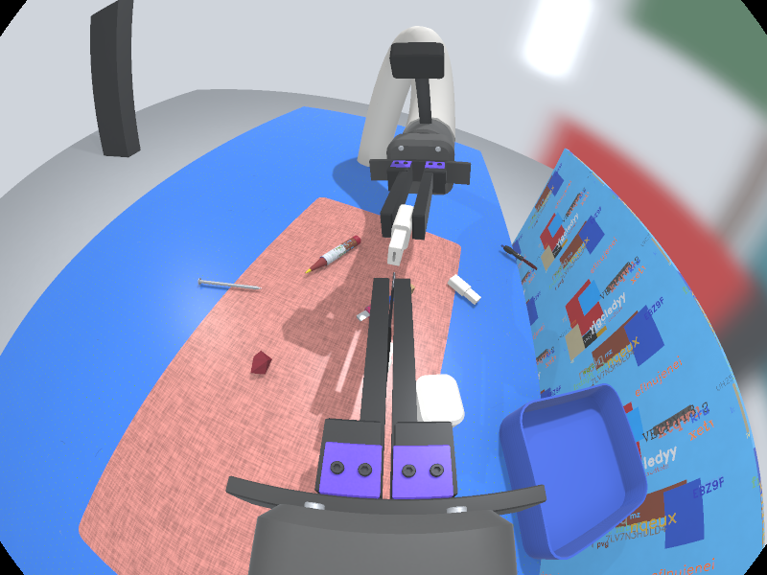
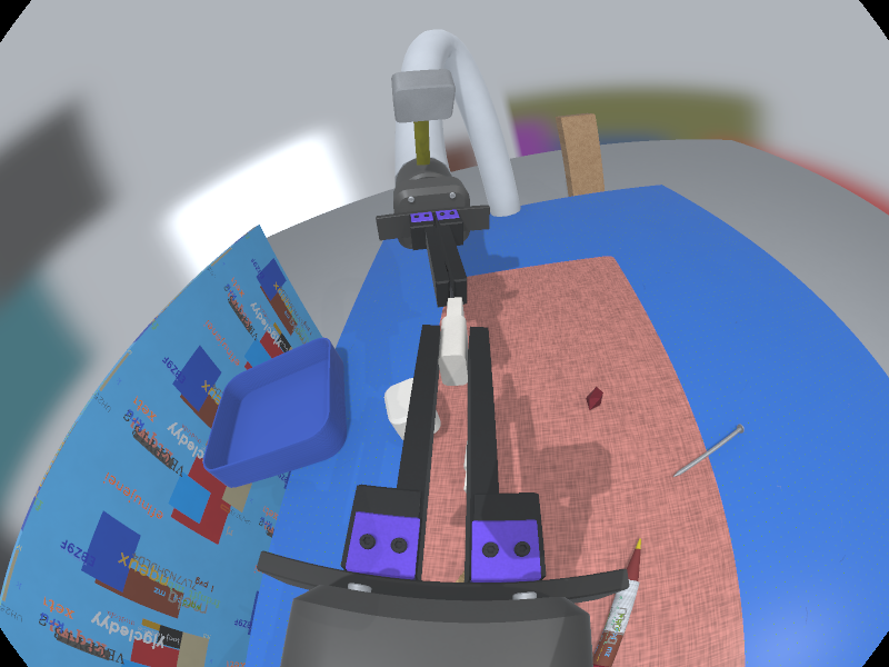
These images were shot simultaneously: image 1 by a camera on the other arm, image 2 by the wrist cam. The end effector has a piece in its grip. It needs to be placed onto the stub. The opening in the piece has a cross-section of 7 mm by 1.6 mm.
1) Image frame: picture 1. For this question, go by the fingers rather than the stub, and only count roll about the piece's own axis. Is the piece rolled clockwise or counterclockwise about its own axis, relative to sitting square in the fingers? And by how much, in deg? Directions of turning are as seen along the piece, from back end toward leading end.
counterclockwise, 8°
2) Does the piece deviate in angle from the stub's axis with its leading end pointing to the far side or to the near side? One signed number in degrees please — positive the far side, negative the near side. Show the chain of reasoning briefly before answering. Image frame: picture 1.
Leading end at [394, 256]
30 mm back along its center line: [402, 228]
If it were straight, that would be at [397, 223]
The difference has a component of 4.2 px to the far side
At about 1.2 px/mm, that's 4.2 / 1.2 = 3.5 mm
Its back end leans asin(3.5 / 30) = 7° that way, so its leading end points to the near side
Answer: -7
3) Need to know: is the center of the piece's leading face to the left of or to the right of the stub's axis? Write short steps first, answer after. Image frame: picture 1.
Leading end at [394, 256], stub at [394, 276]
Gap along the axis ≈ 13.5 mm
Pushed straight on, it lands at [392, 274]
Its miss has a component of 2.2 px left
Scale that way ≈ 1.87 px/mm
Offset = 2.2 / 1.87 = 1.2 mm
Answer: left
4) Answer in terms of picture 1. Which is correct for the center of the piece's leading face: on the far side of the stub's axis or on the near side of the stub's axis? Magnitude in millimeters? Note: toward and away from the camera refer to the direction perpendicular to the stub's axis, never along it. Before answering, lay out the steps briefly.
Picture 1: leading end at [394, 256], stub at [394, 276]
Picture 2: leading end at [456, 307], stub at [452, 299]
Let g be the gap along the axis, d the offset away from picture 1's camera, and s the offset to the right in picture 1
s ≈ -1.2 mm
In picture 1 it looks 11.1 mm out along the axis: 0.76 g - 0.65 d = 11.1
In picture 2 it looks 4.8 mm out along the axis: 0.43 g + 0.9 d - 0.04 s = 4.8
Solving: g = 13.6 mm, d = -1.2 mm
Answer: near side, 1.2 mm
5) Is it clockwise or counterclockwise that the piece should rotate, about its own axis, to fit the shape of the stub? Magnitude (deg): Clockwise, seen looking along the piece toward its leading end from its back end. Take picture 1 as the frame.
clockwise, 4°
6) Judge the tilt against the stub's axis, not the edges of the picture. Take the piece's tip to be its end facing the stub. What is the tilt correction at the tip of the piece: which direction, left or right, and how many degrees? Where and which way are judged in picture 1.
Right, 7°
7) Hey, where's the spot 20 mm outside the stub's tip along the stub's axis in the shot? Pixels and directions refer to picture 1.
[396, 250]
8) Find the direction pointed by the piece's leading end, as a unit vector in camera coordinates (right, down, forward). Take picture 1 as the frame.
[-0.21, 0.69, -0.69]
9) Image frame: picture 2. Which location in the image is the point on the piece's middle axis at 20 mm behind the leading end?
[455, 331]
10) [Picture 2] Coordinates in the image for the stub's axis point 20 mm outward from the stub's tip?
[455, 315]
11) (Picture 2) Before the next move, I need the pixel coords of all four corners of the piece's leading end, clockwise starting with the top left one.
[447, 297], [461, 296], [464, 317], [450, 318]
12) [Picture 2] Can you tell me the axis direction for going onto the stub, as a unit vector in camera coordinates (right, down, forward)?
[-0.06, -0.52, 0.85]
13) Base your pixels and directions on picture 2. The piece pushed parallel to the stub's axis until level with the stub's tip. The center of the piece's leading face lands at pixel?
[454, 296]
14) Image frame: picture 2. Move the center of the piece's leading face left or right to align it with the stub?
left
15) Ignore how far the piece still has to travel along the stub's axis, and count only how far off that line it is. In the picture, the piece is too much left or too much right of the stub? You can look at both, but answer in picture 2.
Too much right
